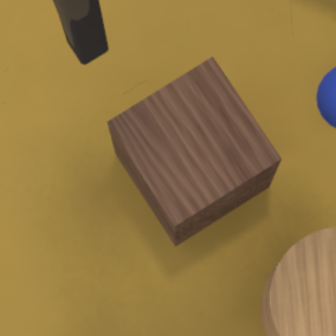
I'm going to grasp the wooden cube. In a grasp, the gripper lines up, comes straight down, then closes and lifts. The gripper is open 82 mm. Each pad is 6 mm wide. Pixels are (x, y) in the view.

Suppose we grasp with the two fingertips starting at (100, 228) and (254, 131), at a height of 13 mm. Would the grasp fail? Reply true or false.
false
